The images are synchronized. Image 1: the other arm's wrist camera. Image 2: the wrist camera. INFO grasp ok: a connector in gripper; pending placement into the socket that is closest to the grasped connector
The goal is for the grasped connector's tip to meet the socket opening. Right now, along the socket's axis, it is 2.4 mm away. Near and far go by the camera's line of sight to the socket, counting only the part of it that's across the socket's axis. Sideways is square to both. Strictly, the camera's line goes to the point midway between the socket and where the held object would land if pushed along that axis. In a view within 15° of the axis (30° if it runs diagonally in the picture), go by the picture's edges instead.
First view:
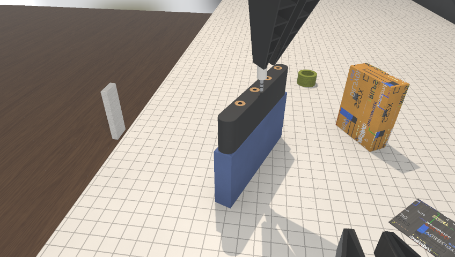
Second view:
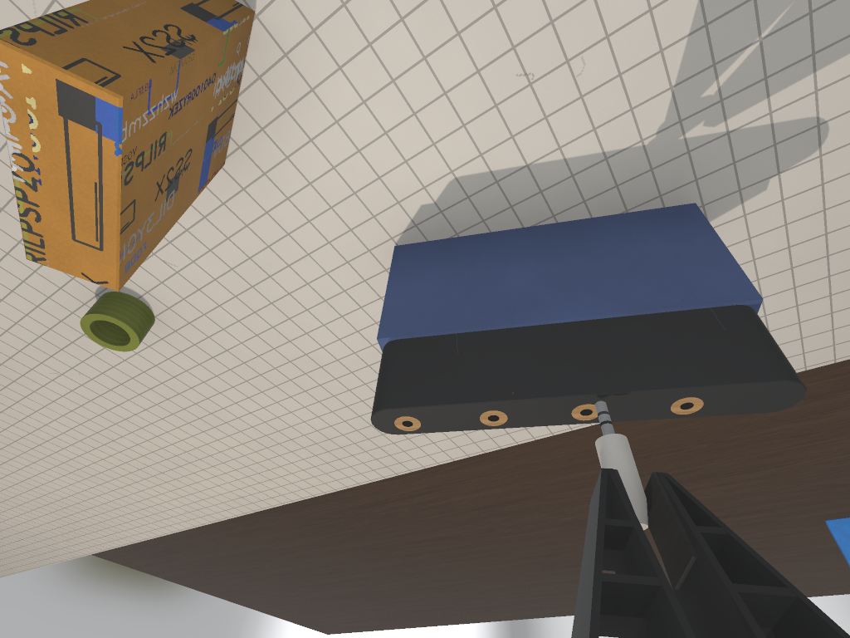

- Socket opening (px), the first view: (254, 89)
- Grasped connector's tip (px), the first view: (261, 90)
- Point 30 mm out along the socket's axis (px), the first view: (256, 61)
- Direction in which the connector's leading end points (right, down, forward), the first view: [0.03, 0.82, 0.57]
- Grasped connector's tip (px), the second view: (600, 402)
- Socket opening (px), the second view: (586, 412)
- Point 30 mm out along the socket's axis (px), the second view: (605, 497)
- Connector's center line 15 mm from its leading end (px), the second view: (612, 444)
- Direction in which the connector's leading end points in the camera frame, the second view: [0.03, -0.72, 0.70]
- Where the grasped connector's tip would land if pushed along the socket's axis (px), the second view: (598, 396)
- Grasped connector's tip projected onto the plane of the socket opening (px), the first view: (261, 93)

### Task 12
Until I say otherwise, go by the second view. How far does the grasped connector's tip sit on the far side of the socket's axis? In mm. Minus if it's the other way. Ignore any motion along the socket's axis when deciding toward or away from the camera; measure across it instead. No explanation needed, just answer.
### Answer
-8.0

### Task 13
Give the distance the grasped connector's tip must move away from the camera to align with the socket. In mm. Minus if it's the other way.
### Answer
8.0

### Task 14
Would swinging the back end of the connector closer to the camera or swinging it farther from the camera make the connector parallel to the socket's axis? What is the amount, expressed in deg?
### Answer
2 degrees closer

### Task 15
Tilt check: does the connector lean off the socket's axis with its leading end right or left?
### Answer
Left

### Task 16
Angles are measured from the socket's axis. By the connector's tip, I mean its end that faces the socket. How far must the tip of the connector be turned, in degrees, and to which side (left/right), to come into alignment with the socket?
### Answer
2 degrees, right
